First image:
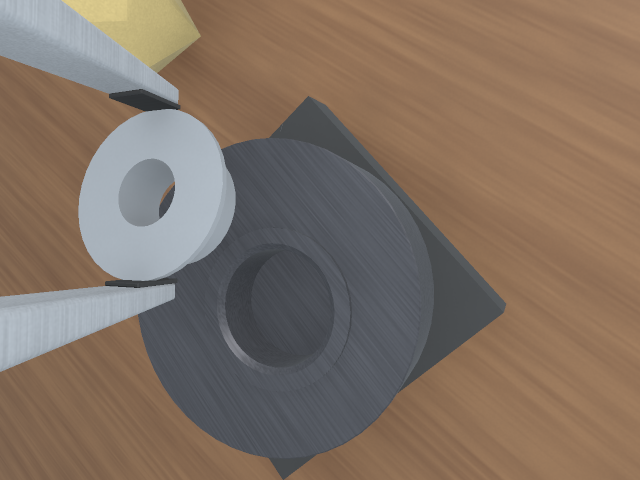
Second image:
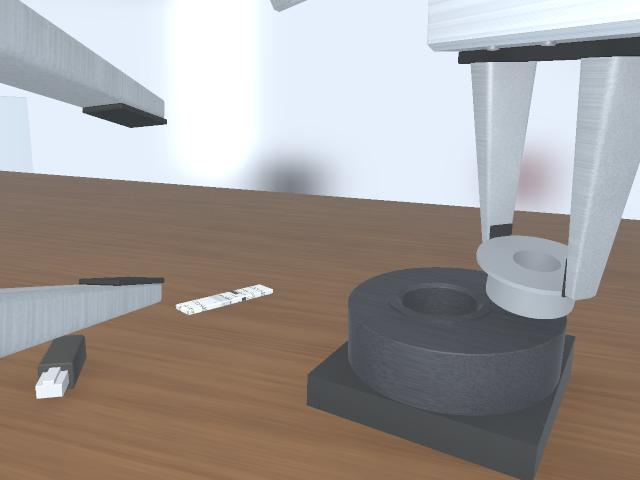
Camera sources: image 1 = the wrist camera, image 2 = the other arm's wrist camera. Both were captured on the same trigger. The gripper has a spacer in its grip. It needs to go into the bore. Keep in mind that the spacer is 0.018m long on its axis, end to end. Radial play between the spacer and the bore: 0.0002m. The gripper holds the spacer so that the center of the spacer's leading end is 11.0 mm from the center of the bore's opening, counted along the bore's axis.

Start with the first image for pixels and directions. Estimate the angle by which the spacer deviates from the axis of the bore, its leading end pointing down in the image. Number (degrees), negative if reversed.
9
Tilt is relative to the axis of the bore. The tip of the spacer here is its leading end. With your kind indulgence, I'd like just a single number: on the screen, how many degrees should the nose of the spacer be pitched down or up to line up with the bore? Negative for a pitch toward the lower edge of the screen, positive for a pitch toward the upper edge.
+9°
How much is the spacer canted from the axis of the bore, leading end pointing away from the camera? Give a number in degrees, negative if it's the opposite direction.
1
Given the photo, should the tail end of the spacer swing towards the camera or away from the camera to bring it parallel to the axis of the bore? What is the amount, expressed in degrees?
away, 1 degree
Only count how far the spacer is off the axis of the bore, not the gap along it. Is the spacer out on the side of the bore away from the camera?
Yes
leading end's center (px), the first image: (184, 206)
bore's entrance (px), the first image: (272, 308)
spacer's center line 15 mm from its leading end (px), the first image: (153, 194)
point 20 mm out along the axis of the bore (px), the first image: (240, 318)
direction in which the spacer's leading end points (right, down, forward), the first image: [0.36, 0.19, 0.91]
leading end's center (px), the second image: (528, 295)
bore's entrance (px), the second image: (439, 298)
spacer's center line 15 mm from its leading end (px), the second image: (535, 266)
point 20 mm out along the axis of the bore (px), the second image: (441, 261)
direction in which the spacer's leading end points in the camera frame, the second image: [-0.03, 0.89, 0.45]
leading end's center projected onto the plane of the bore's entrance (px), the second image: (526, 317)
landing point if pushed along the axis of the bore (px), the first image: (204, 209)
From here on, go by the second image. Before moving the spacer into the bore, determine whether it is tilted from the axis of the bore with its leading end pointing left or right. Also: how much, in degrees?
left, 5 degrees
